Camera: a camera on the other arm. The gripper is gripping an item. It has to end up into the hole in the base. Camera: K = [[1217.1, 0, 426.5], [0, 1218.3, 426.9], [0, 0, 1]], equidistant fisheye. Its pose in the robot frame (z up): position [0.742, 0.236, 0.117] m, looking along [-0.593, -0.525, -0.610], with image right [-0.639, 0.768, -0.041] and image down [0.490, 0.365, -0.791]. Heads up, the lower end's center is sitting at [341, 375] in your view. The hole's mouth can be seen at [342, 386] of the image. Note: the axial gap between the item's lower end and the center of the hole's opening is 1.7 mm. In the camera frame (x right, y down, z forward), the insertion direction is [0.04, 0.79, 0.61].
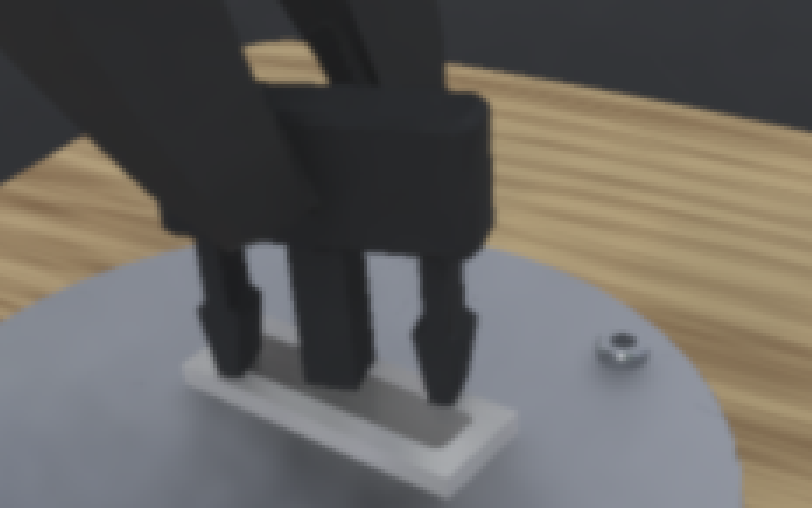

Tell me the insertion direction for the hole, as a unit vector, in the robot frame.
[0.00, 0.00, -1.00]
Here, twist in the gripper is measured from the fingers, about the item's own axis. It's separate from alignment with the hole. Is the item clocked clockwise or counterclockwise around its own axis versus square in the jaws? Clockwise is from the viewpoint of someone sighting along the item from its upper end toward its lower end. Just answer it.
Counterclockwise
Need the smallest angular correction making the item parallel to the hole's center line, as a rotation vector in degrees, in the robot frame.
[-1, 0, 0]
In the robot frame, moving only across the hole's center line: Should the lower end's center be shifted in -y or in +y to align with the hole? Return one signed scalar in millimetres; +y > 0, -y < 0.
0.0
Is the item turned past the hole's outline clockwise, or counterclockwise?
counterclockwise
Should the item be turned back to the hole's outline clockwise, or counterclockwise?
clockwise
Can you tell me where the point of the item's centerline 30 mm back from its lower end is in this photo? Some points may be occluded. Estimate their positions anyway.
[313, 136]
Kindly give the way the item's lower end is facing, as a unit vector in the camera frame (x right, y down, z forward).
[0.06, 0.79, 0.61]
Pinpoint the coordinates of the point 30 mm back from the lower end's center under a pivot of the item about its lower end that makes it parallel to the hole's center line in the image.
[318, 136]
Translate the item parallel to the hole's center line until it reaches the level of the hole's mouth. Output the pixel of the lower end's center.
[342, 386]
